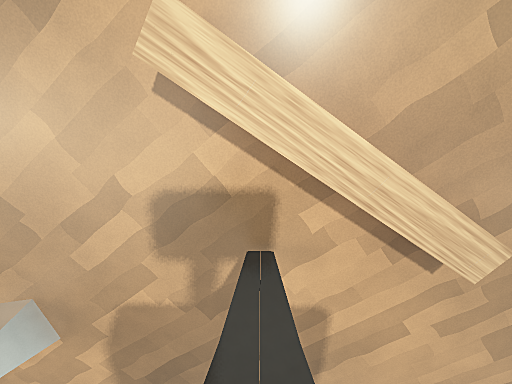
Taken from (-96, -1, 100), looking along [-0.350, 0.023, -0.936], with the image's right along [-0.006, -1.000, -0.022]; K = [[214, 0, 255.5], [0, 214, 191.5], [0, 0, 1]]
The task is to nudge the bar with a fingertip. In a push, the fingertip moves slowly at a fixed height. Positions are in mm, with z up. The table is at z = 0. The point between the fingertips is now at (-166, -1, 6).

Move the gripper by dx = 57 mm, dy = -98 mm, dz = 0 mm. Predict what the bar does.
It slides, and turns counterclockwise by about 30° (seen from above).

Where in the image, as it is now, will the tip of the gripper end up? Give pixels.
(490, 146)

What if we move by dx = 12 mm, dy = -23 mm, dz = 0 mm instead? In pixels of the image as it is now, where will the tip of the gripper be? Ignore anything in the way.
(306, 234)
